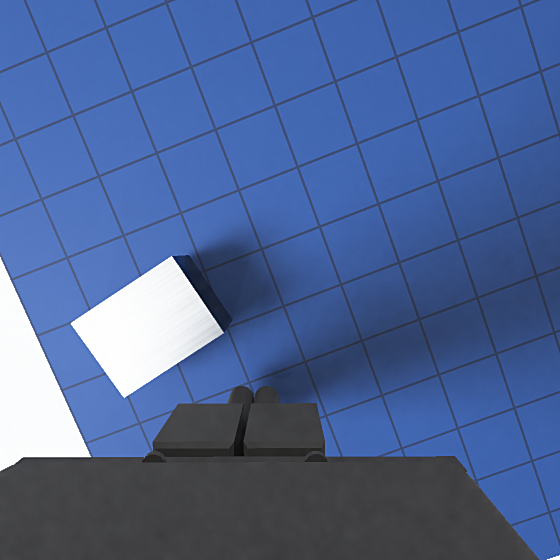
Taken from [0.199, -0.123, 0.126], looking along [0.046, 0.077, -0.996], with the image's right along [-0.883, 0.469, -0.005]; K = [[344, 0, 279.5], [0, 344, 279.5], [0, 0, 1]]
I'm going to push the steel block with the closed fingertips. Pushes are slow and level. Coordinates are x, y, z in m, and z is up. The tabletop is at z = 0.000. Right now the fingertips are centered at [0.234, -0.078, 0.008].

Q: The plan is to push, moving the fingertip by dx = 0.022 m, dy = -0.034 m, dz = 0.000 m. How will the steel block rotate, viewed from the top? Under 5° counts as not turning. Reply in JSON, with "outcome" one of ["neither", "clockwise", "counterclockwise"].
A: {"outcome": "clockwise"}

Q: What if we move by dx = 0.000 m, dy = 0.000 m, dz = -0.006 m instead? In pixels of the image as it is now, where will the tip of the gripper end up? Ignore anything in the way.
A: [255, 400]

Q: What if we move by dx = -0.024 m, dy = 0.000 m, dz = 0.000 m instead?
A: [314, 377]

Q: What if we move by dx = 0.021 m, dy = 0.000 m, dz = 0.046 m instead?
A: [156, 543]
